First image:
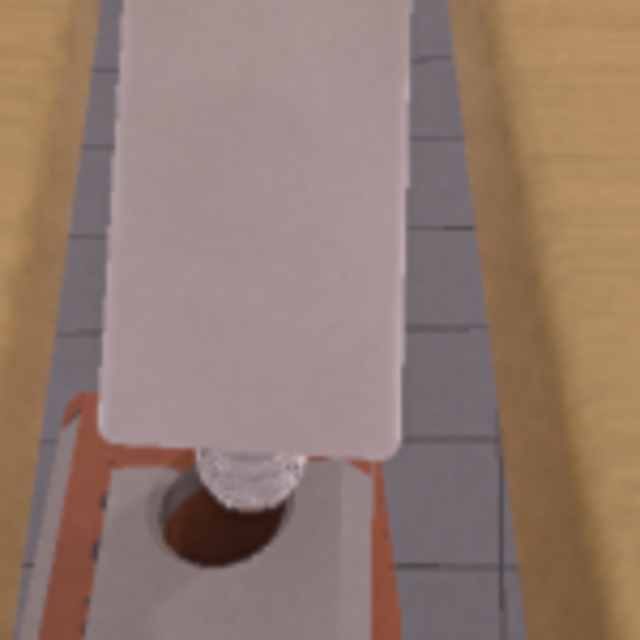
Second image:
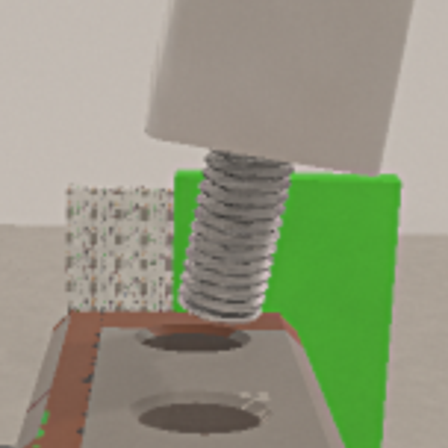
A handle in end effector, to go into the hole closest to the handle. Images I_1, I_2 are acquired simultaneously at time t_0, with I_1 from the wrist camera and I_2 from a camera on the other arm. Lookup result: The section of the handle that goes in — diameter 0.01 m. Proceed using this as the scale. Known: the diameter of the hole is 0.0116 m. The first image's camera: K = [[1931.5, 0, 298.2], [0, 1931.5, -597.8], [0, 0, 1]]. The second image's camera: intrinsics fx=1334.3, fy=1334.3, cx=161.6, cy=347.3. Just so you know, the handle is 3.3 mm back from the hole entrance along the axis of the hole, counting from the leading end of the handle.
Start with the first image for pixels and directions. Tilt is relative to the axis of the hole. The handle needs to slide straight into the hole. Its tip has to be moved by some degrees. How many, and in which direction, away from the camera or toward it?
14.3 degrees, toward the camera.
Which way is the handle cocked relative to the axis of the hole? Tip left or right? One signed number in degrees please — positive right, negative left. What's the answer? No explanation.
-6.1
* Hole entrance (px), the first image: (220, 502)
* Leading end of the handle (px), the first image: (250, 457)
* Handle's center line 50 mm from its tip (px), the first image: (265, 94)
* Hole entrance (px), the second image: (192, 337)
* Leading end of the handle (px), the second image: (218, 306)
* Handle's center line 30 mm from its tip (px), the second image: (273, 51)
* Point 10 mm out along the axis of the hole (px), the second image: (194, 250)
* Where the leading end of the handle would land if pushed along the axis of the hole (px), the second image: (218, 334)
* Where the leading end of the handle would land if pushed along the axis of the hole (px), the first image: (254, 484)
